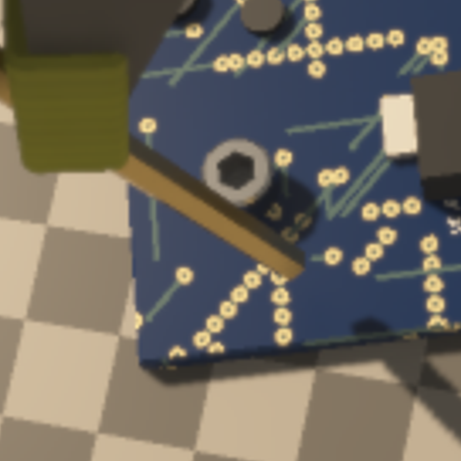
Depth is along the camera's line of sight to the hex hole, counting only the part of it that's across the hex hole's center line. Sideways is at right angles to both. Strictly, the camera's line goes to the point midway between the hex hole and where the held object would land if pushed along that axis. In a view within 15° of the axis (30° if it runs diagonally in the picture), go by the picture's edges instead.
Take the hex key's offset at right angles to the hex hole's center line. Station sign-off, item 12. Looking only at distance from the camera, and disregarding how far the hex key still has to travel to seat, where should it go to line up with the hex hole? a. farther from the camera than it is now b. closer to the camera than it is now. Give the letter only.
a

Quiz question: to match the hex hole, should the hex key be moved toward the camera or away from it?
Away from it

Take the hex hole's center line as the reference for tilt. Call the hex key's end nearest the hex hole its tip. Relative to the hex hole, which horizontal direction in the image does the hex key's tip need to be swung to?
Left

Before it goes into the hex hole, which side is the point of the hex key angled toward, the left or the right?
It's angled toward the right.

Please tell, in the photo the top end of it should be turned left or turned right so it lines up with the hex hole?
right

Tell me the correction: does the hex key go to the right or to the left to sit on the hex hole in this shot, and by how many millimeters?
To the left, 1.0 millimeters

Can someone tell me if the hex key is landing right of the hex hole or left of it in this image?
It's landing right of it.
